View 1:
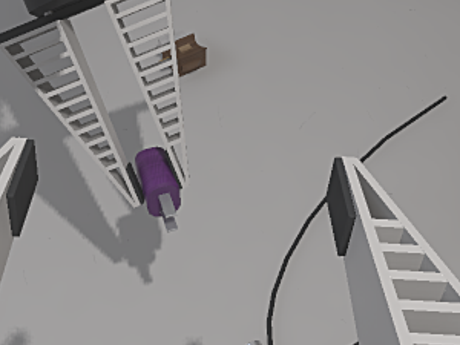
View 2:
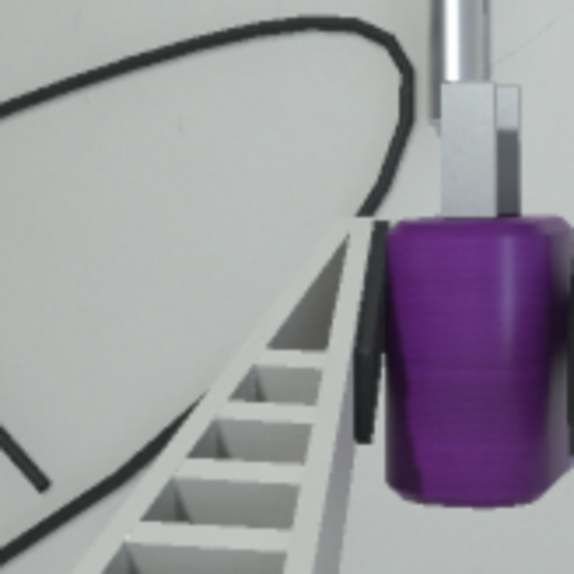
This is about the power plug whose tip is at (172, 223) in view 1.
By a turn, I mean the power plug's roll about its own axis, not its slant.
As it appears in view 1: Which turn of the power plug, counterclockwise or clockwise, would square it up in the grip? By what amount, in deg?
counterclockwise, 15 deg
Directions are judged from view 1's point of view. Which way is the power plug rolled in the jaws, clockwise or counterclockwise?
clockwise
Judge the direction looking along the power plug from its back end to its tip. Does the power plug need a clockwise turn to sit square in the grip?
yes
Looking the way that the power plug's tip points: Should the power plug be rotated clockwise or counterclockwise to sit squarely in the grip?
clockwise
